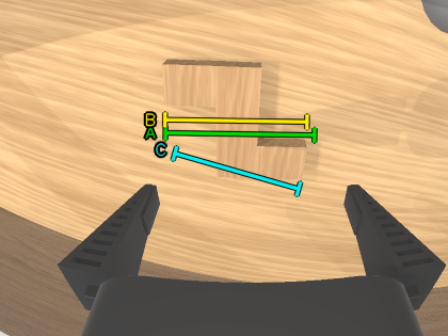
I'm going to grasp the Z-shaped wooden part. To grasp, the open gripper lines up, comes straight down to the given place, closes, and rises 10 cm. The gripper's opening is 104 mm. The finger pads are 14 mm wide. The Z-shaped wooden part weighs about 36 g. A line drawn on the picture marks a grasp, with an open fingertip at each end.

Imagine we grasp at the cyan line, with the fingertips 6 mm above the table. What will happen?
It slips out as the fingers close.
